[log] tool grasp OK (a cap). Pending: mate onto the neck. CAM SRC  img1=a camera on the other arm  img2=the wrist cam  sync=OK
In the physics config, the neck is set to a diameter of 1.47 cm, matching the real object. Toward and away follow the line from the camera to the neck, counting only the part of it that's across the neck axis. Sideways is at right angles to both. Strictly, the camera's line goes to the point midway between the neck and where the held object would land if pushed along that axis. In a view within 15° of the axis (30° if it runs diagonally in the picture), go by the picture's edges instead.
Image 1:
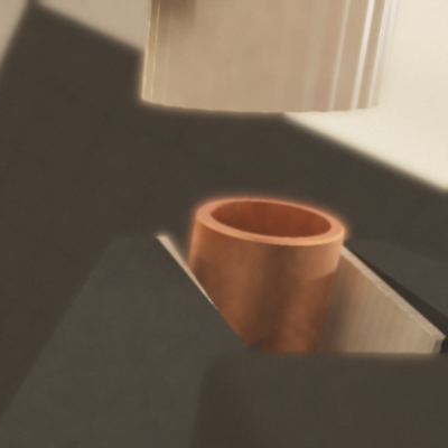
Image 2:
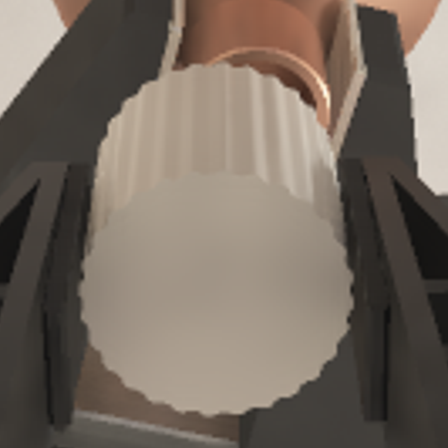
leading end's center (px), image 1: [256, 99]
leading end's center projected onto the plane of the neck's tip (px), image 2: [215, 114]
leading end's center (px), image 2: [215, 174]
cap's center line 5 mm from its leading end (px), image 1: [263, 46]
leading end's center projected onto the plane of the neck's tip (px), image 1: [234, 220]
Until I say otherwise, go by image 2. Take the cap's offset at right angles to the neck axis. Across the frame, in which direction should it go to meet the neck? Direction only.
right
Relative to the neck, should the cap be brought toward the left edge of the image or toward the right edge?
It should be brought toward the right edge.
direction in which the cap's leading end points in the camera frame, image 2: [0.01, -0.40, 0.92]
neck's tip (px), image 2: [256, 116]
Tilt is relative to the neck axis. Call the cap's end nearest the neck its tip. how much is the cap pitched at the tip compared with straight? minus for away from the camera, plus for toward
-5°
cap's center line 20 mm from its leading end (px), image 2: [216, 271]
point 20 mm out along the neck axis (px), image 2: [261, 218]
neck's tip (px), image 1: [269, 218]
